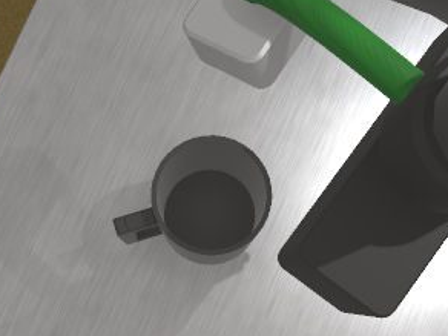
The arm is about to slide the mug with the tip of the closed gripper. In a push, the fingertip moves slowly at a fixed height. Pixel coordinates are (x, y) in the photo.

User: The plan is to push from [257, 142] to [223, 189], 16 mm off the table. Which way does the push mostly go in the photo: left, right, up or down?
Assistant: down

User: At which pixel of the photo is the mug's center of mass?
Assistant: [202, 210]

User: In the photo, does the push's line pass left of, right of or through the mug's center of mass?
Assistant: Through it

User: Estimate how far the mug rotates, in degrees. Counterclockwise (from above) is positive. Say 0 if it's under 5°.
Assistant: 0
